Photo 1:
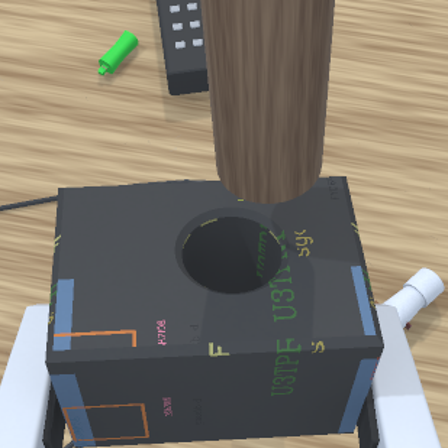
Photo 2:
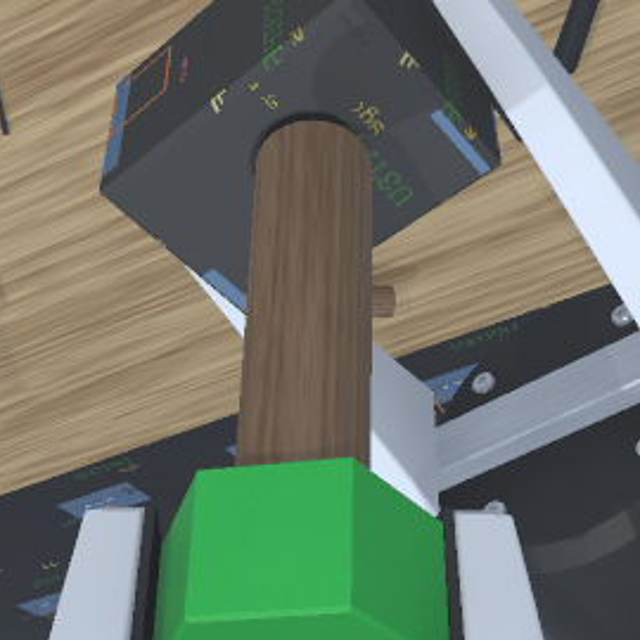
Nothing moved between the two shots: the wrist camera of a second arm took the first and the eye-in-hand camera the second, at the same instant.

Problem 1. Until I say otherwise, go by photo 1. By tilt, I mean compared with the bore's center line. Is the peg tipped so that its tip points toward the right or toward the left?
Its tip points toward the right.
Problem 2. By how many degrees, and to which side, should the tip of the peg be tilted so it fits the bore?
4° to the left
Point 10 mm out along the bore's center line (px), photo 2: [311, 207]
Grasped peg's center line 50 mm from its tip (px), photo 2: [303, 467]
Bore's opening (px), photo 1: [232, 249]
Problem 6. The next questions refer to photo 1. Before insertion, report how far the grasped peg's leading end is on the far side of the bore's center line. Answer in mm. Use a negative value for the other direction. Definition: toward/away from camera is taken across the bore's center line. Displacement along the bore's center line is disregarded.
+6.8
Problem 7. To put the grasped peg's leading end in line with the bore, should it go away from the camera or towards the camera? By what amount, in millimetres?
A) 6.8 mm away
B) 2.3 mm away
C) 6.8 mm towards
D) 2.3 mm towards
C
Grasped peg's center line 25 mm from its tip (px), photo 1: [267, 17]
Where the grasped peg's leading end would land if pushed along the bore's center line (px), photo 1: [264, 219]
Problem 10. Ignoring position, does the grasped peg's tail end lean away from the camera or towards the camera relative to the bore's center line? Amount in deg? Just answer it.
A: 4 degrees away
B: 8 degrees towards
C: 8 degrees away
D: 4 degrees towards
D
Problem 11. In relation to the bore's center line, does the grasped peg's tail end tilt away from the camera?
No
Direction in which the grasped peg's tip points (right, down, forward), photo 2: [0.02, -0.86, 0.50]
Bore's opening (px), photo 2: [311, 164]
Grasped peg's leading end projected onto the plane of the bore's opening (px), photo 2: [314, 114]
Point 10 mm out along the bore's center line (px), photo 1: [233, 204]
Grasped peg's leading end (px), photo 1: [268, 163]
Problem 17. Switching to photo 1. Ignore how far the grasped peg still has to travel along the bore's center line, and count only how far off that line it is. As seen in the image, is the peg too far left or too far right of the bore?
Too far right
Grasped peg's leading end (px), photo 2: [314, 167]
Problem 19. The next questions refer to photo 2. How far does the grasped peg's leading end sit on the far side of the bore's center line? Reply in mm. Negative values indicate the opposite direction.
-8.4
